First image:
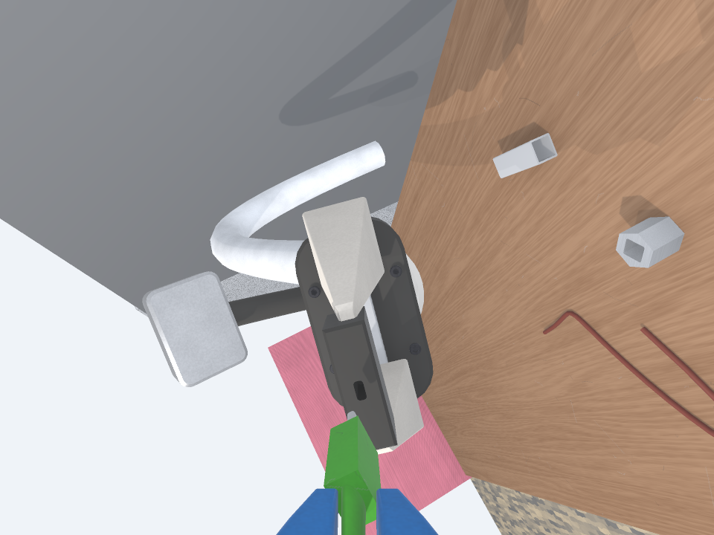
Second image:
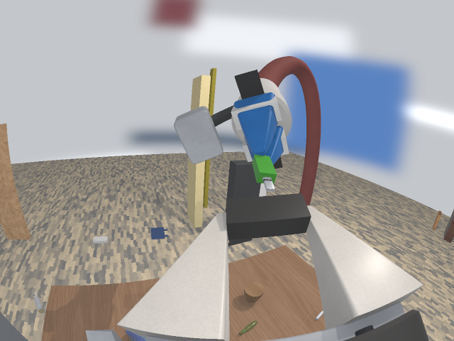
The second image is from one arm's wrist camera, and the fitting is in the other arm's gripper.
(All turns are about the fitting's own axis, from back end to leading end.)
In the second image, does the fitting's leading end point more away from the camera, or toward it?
toward

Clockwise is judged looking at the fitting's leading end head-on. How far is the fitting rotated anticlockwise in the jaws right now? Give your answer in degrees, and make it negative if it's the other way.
-27

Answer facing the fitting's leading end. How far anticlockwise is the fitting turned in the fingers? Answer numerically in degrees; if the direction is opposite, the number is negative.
-27

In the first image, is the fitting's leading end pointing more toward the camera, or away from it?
away
